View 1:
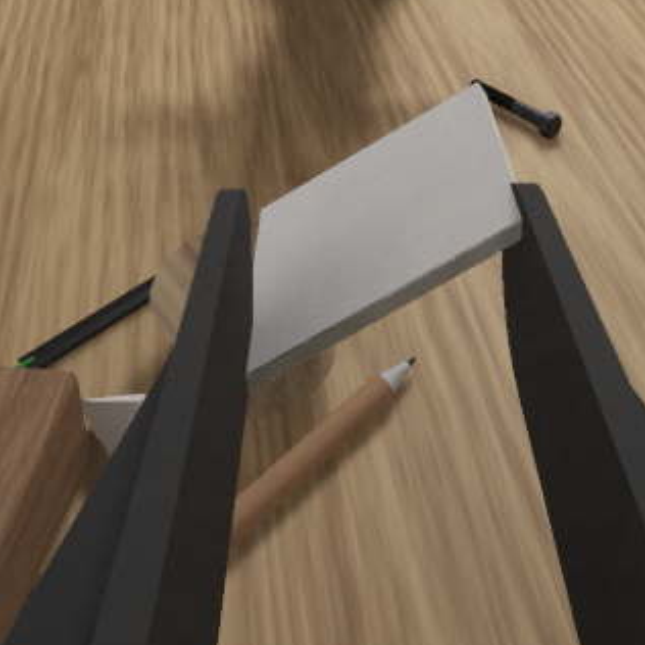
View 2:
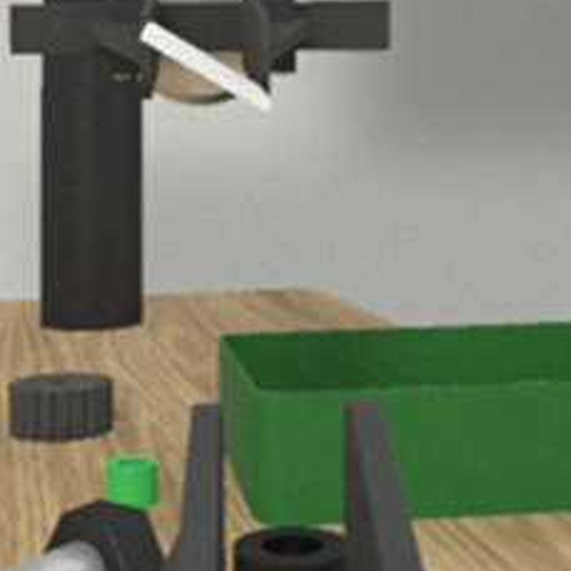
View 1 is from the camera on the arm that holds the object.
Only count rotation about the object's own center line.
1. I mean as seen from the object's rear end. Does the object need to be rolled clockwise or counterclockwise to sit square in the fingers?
clockwise

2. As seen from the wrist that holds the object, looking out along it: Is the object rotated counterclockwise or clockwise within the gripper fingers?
counterclockwise
